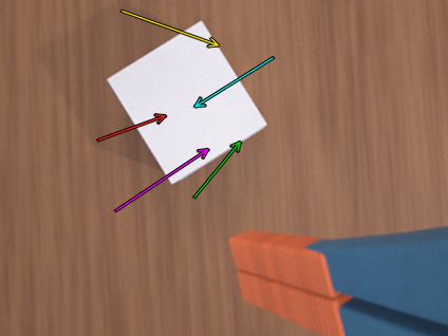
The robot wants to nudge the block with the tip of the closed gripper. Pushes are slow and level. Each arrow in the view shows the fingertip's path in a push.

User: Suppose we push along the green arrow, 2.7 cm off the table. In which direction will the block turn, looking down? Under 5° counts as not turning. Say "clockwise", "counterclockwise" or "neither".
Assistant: counterclockwise
